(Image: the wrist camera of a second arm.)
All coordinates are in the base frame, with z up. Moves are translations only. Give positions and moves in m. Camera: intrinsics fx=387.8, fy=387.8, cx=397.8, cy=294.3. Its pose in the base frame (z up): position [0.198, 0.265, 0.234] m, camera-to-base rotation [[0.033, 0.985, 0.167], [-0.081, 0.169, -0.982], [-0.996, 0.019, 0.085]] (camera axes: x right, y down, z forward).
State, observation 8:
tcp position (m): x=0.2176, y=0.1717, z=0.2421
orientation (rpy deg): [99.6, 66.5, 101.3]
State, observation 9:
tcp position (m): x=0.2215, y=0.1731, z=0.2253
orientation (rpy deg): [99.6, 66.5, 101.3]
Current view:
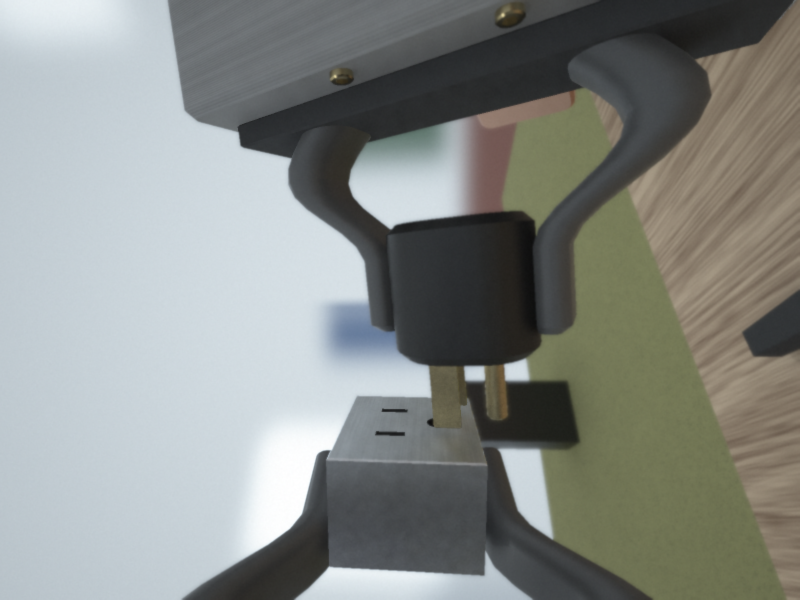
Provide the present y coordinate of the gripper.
0.1731 m
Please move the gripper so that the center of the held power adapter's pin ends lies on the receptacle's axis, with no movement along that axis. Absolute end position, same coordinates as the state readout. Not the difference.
x=0.2211, y=0.1739, z=0.2397
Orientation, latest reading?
[99.6, 66.5, 101.3]
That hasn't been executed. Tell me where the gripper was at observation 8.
x=0.2176, y=0.1717, z=0.2421
